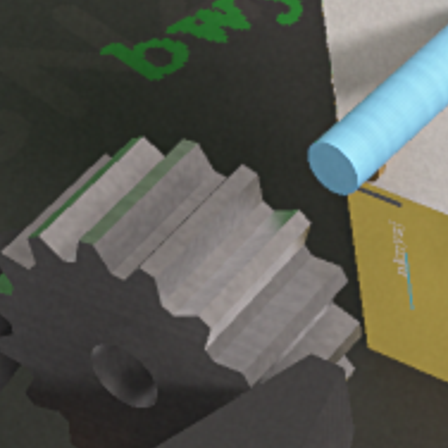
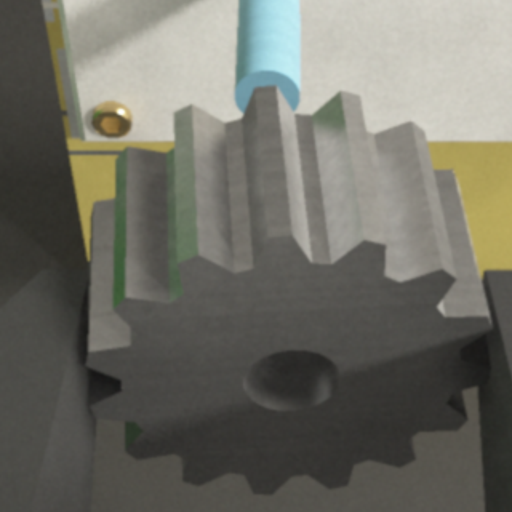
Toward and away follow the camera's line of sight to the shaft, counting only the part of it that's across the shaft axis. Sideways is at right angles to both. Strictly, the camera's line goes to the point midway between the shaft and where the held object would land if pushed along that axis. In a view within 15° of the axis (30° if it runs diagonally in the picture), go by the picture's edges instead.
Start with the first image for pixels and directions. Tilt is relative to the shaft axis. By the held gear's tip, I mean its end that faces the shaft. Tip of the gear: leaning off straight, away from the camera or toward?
Away

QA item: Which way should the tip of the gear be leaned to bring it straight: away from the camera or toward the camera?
The tip should be leaned 3° toward the camera.

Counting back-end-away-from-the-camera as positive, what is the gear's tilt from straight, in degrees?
-3 degrees

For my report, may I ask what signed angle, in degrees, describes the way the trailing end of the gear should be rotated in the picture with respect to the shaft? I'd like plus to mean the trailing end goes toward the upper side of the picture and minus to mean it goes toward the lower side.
+3°

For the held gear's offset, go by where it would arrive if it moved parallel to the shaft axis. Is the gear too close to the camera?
Yes.

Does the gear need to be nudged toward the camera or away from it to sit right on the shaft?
Away from it

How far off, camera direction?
1.4 mm too close to the camera.
